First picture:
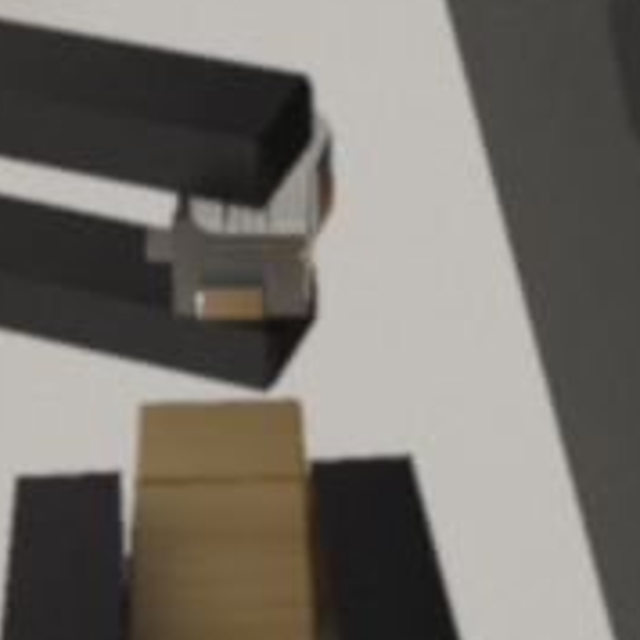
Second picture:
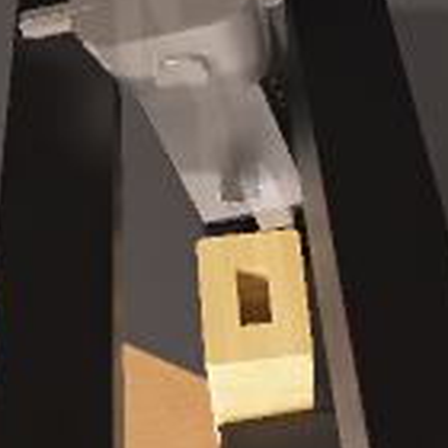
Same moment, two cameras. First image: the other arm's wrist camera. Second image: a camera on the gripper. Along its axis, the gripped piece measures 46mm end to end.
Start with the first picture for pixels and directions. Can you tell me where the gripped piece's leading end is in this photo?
[231, 303]
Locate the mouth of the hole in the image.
[221, 450]
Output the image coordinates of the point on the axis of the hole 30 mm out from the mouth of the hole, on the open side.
[221, 286]
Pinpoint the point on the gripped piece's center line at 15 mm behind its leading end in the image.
[241, 254]
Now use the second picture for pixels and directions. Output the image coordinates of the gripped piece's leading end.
[275, 201]
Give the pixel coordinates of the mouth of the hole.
[253, 295]
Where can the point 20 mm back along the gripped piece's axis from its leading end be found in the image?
[230, 103]
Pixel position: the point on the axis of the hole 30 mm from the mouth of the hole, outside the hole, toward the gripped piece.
[242, 176]
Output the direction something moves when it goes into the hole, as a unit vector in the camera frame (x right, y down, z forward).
[0.03, 0.65, 0.76]
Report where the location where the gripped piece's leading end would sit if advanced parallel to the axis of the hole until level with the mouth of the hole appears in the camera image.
[281, 282]
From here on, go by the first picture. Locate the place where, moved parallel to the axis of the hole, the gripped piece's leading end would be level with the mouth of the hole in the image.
[233, 422]
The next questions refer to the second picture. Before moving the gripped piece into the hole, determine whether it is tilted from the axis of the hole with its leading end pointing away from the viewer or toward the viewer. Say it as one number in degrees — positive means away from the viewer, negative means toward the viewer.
-4
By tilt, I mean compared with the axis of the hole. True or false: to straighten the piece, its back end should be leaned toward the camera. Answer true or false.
true
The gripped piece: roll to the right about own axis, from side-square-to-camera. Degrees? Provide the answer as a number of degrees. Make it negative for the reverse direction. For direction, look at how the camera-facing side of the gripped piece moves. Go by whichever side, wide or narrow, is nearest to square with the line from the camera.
-17
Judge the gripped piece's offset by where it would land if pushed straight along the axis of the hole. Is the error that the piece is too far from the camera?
Yes
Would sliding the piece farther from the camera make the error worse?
Yes
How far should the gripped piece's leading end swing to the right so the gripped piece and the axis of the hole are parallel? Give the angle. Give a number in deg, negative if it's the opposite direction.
-12
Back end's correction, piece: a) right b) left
a
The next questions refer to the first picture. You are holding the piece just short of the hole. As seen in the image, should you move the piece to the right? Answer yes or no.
No
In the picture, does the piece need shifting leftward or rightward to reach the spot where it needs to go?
It needs shifting leftward.
